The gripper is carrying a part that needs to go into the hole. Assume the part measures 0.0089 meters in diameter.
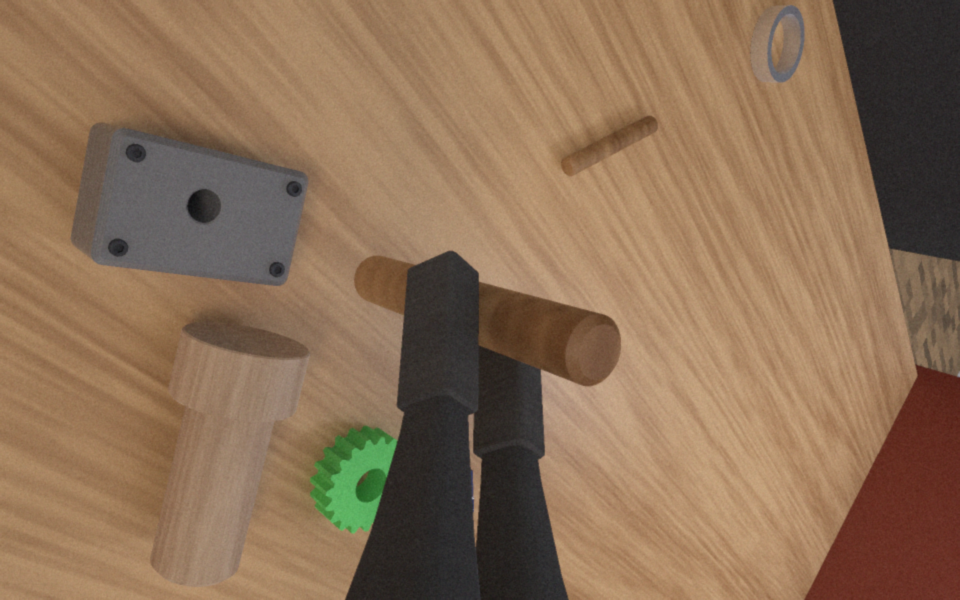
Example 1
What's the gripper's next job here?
Tilt the part's back end 9.2 degrees away from the camera, pivoting on its tip. Shift the part 1 mm up in the image and 2 mm away from the camera. Then guide it straight in.

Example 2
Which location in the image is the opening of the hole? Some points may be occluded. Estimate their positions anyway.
[205, 206]

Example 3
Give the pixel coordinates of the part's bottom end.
[373, 278]

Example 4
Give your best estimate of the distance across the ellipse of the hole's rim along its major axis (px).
34 px

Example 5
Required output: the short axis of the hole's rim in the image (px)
34 px

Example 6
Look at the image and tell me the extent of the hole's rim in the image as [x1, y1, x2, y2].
[187, 189, 221, 223]

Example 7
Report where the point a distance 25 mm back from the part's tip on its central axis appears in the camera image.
[442, 300]

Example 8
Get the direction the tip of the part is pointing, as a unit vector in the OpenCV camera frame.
[-0.55, -0.17, 0.82]

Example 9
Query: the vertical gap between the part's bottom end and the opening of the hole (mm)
87 mm

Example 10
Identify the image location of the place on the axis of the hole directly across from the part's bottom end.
[381, 277]

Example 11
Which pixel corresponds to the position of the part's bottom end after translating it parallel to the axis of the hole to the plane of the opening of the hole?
[198, 206]

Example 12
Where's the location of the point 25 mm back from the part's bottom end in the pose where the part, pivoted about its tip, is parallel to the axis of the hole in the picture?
[458, 312]
